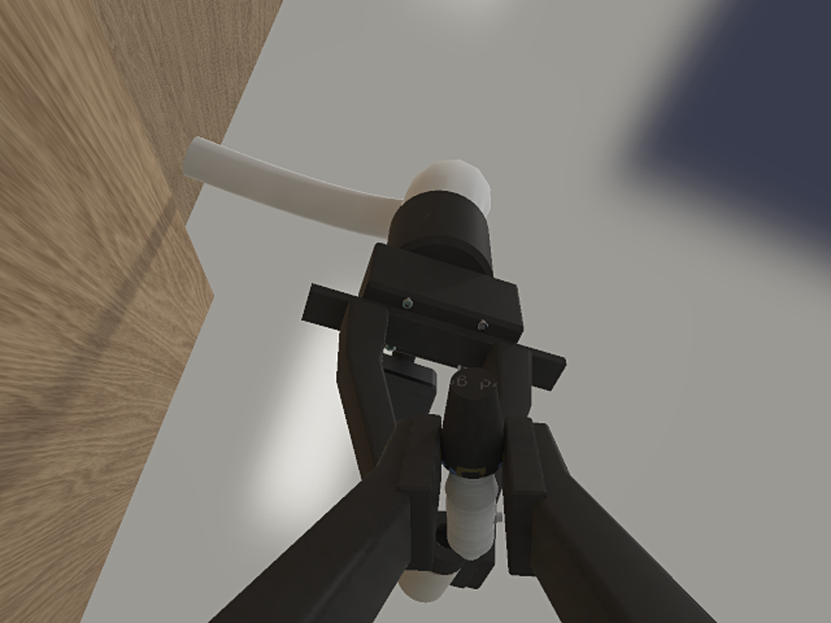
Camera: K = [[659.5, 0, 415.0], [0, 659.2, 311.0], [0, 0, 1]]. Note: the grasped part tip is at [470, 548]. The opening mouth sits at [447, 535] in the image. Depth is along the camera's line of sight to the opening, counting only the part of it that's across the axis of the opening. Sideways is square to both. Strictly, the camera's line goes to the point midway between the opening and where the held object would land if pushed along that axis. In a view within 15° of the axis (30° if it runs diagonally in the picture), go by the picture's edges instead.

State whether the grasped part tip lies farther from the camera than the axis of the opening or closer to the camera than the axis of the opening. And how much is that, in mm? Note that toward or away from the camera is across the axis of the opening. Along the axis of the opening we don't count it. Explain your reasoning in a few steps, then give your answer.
Tip at [470, 548], opening at [447, 535]
Gap along the axis ≈ 9.5 mm
Pushed straight in, it lands at [457, 567]
Its miss has a component of 19.0 px closer to the camera
Scale that way ≈ 2.99 px/mm
Offset = 19.0 / 2.99 = 6.4 mm
Answer: 6.4 mm closer
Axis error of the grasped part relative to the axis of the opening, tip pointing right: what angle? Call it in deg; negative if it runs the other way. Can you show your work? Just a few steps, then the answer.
Tip at [470, 548]
50 mm back along its center line: [472, 419]
If it were straight, that would be at [552, 428]
The difference has a component of 71.9 px left
At about 4.73 px/mm, that's 71.9 / 4.73 = 15.2 mm
Its rear end leans asin(15.2 / 50) = 18° that way, so its tip points right
Answer: 18
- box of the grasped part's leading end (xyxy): [457, 537, 483, 560]
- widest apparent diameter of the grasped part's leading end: 26 px
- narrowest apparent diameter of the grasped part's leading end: 23 px
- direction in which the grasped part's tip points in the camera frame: [0.04, 0.78, 0.62]
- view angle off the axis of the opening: 38°
